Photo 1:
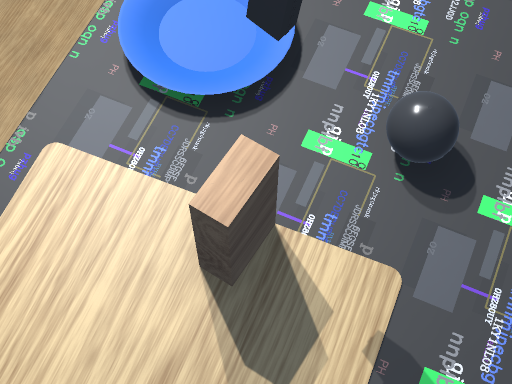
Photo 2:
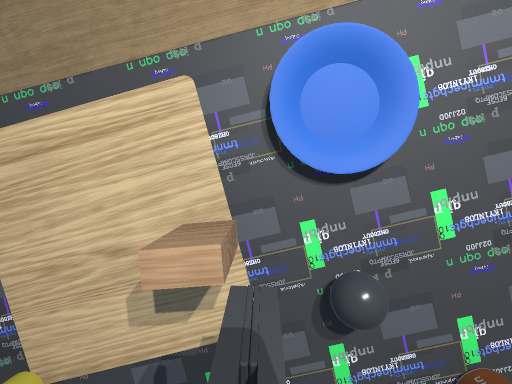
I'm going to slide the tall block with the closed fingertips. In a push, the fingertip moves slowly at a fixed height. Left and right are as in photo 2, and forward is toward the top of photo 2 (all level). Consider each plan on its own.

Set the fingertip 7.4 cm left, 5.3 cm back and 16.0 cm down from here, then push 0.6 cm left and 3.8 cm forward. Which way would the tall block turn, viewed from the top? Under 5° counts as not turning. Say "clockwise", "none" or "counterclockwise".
clockwise

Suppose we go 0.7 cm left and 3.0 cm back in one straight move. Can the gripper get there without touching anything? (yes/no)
yes

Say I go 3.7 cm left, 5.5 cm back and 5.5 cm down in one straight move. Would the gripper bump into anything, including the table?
No.

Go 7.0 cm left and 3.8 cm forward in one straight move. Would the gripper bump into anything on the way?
No
